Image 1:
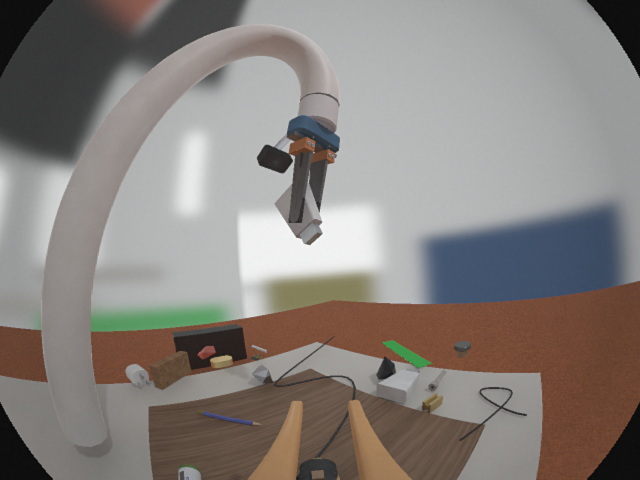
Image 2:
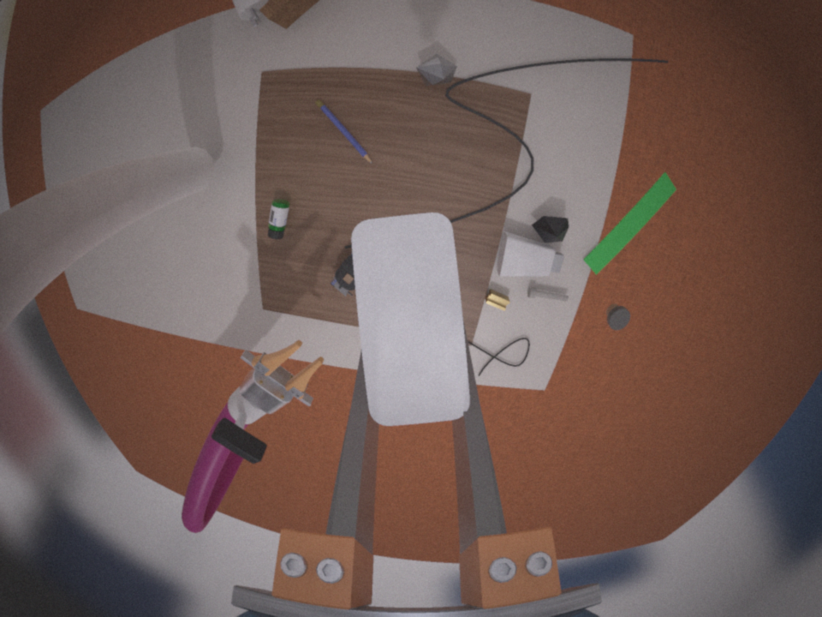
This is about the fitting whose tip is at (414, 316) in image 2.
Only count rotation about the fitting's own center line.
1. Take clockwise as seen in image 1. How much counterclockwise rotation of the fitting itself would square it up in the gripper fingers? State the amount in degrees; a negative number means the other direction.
+5
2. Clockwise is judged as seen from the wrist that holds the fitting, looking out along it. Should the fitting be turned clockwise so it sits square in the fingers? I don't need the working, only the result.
yes
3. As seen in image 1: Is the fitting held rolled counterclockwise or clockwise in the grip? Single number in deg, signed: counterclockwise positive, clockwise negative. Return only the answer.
-5
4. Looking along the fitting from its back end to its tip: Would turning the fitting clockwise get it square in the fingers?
yes
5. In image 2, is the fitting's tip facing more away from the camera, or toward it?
away
